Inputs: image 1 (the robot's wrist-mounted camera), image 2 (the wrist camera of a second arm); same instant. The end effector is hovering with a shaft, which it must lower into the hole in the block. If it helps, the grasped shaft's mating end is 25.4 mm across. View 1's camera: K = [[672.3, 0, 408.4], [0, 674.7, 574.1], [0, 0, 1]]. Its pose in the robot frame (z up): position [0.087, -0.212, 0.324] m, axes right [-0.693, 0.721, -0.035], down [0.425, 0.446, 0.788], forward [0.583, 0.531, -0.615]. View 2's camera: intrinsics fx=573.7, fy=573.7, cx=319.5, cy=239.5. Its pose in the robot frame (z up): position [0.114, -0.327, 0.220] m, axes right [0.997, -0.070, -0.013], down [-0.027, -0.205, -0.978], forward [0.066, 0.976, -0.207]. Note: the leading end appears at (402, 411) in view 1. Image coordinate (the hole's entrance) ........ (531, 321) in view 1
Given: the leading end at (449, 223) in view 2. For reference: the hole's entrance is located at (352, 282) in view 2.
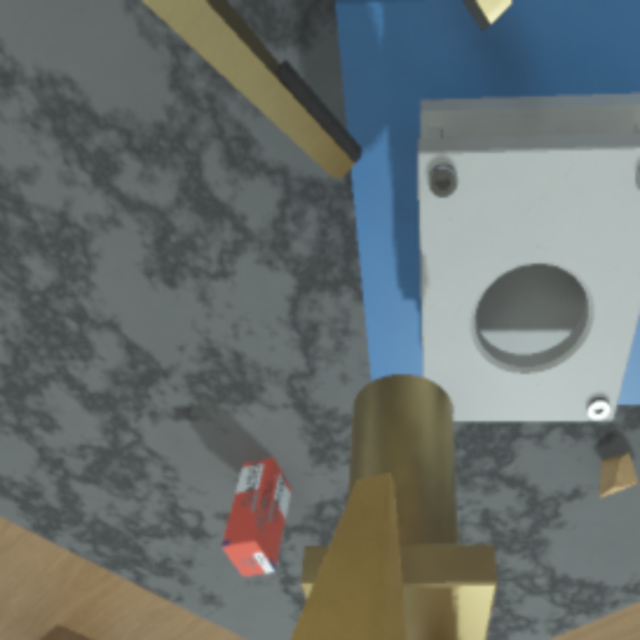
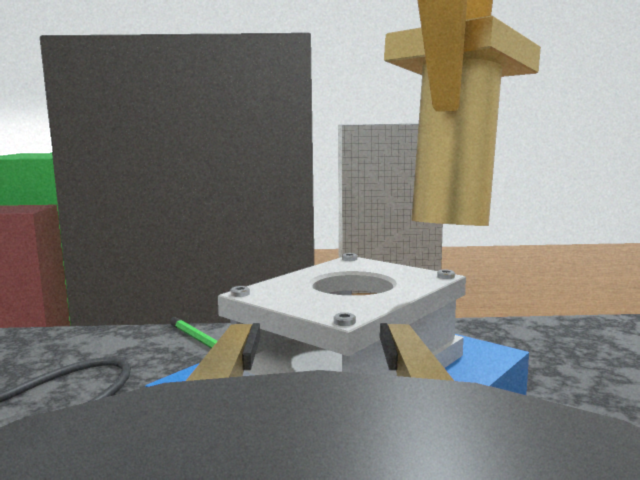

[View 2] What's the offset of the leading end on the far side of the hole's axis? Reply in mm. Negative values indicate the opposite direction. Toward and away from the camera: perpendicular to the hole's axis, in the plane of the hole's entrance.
-9.6
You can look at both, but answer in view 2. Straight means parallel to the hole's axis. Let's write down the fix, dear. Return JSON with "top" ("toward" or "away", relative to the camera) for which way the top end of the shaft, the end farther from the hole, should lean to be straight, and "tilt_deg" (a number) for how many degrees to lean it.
{"top": "toward", "tilt_deg": 8}
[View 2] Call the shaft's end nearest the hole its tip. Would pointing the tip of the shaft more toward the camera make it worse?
Yes
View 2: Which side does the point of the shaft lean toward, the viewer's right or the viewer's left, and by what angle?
The viewer's left, 3°
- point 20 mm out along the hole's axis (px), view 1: (537, 367)
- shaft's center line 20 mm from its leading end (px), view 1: (402, 474)
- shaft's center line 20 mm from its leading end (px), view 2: (454, 163)
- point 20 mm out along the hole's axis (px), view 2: (352, 229)
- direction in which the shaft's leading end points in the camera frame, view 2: [-0.06, 1.00, 0.08]
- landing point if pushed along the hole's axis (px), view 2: (447, 292)
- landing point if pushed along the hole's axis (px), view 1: (406, 355)
